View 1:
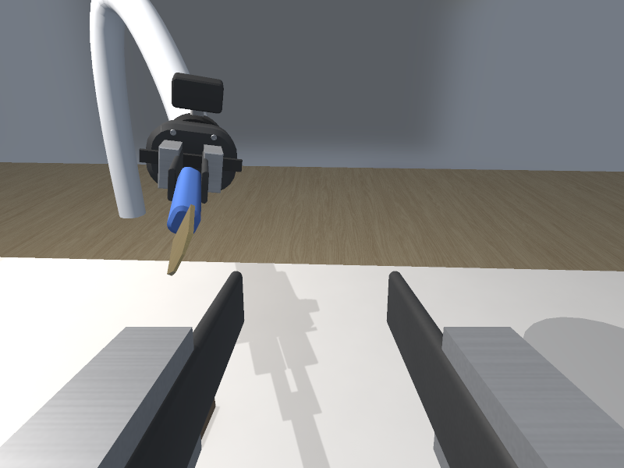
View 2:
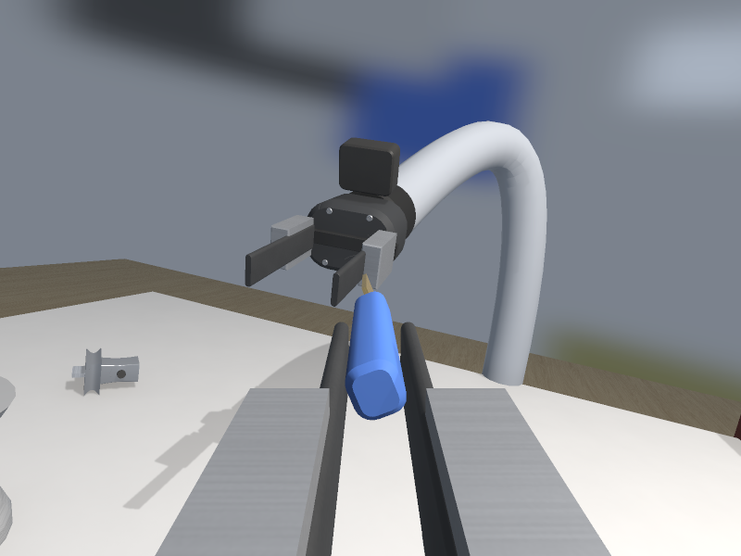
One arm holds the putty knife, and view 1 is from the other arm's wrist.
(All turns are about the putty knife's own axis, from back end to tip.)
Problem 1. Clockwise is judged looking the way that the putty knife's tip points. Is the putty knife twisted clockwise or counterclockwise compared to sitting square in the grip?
counterclockwise
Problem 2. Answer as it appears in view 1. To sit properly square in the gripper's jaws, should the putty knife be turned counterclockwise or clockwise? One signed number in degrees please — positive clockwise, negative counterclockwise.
-22
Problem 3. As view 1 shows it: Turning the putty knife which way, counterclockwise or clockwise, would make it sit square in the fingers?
counterclockwise
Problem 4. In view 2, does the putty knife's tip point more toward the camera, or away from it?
away
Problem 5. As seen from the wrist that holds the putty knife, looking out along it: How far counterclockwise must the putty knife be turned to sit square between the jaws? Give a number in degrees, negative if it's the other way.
-22
